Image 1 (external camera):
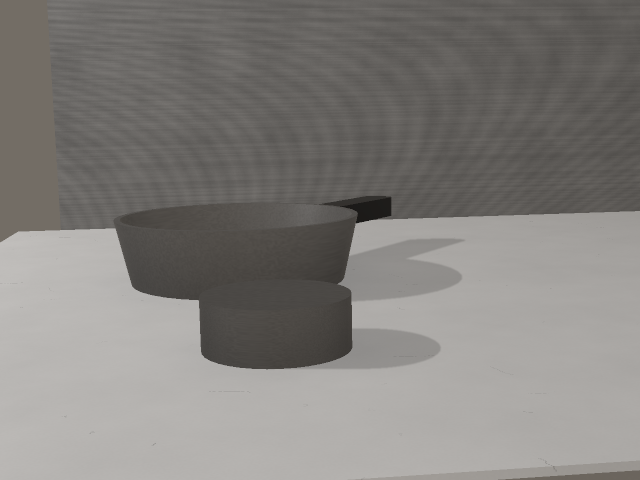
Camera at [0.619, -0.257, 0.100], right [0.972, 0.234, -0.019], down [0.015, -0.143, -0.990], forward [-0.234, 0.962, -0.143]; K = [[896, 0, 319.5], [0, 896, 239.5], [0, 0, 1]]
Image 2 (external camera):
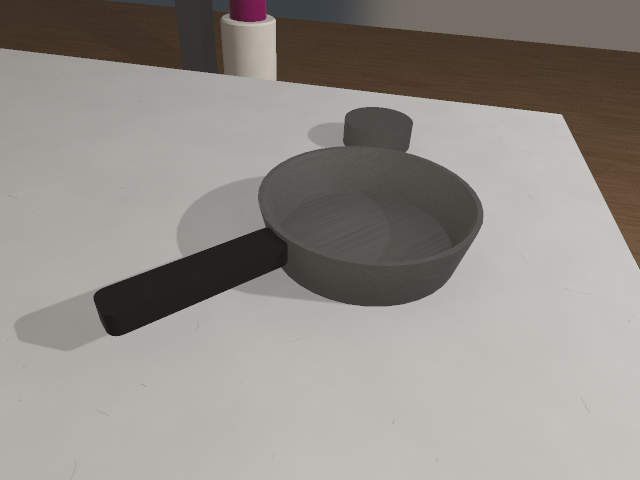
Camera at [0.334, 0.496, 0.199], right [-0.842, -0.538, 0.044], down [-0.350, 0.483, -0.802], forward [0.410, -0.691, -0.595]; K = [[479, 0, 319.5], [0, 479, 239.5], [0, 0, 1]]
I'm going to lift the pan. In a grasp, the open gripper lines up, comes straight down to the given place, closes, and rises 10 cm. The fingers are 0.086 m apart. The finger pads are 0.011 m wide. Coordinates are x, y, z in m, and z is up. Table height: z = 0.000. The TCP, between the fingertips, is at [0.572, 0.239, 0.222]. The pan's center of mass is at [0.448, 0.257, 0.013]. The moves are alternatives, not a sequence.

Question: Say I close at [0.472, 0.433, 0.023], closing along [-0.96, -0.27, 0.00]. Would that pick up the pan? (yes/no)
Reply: no

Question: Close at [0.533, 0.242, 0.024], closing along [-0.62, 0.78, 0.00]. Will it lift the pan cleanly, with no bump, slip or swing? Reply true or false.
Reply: false

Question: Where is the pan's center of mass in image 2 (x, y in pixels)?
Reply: [357, 230]
